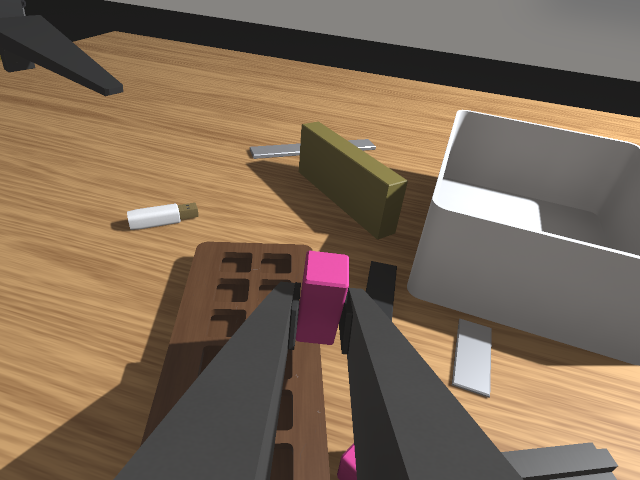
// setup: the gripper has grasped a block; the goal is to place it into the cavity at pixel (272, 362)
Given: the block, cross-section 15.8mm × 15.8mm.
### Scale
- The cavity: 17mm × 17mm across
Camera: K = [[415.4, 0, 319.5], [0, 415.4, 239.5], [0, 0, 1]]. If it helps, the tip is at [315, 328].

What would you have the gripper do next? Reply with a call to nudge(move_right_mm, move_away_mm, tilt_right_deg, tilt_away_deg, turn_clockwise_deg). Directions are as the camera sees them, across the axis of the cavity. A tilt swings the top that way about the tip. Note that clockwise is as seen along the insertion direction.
nudge(-17.0, -6.5, -2, 7, -6)

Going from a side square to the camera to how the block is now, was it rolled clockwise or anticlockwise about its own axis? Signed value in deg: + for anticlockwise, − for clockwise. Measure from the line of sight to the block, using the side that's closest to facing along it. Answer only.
+6
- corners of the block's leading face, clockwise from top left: [300, 312], [332, 316], [331, 344], [297, 340]
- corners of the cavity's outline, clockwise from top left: [253, 345], [292, 346], [292, 379], [251, 379]
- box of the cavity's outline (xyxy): [251, 345, 292, 379]
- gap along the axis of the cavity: 16 mm
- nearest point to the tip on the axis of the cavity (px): [273, 337]
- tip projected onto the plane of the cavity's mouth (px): [312, 352]
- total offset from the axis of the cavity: 18 mm
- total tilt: 8 deg
